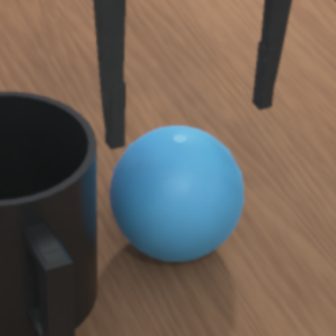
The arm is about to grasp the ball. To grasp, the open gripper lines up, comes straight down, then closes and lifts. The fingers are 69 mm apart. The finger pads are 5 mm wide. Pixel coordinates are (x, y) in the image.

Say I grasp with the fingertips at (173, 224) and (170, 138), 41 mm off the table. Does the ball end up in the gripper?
Yes
